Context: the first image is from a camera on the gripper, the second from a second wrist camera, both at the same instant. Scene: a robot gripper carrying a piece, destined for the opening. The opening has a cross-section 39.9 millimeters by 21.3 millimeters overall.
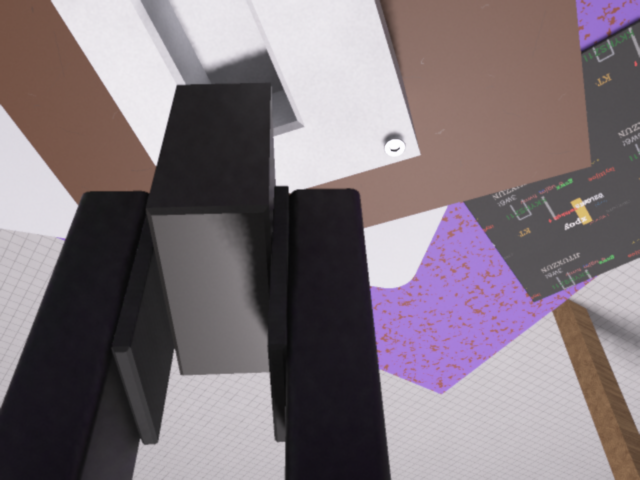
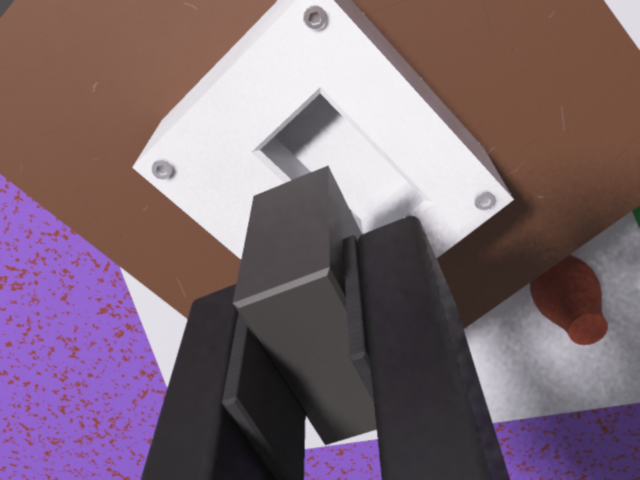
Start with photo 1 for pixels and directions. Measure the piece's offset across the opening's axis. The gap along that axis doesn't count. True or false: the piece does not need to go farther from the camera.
True

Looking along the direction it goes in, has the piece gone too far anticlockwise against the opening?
No

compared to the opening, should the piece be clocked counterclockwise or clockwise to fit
counterclockwise

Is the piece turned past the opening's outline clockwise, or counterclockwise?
clockwise

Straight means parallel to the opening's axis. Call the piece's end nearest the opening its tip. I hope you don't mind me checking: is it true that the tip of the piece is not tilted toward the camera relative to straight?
Yes

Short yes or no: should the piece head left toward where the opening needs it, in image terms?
Yes
